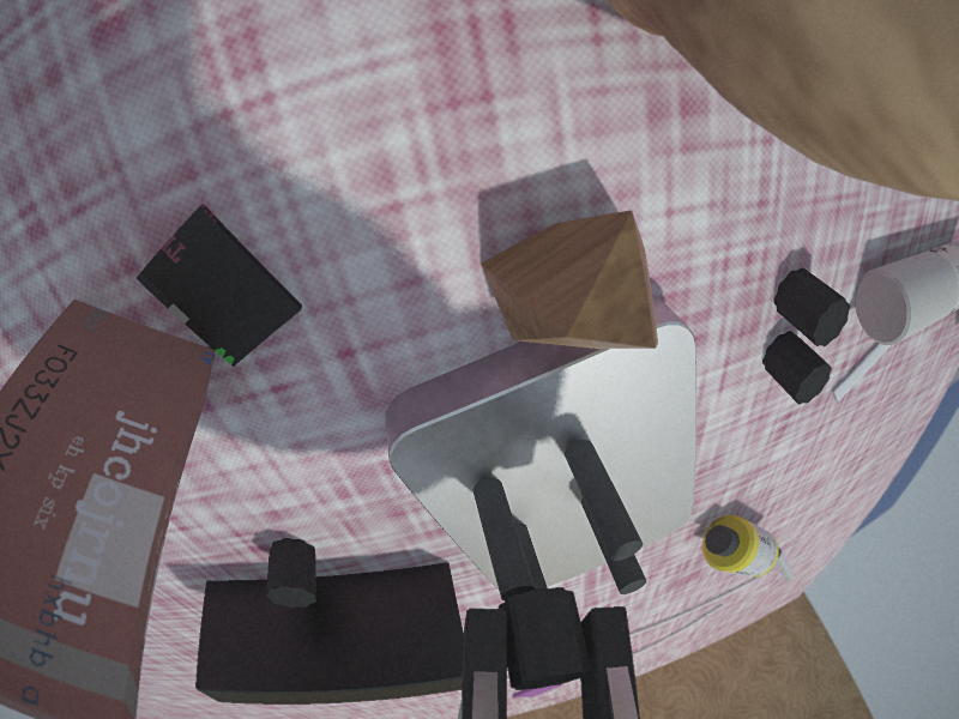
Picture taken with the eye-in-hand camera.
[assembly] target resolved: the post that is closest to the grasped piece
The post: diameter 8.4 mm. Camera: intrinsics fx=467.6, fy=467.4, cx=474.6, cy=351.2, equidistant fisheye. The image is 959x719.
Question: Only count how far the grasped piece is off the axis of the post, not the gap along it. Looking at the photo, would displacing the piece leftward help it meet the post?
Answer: Yes
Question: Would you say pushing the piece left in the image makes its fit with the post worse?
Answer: No
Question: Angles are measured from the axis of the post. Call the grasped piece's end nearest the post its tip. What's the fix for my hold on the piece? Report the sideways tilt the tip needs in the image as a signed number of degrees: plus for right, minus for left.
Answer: -5.8°
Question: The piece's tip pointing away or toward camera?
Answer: toward
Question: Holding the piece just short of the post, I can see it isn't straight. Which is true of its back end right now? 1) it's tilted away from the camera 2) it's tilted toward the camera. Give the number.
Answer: 1
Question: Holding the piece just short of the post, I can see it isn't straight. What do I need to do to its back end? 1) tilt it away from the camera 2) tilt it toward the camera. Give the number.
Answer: 2
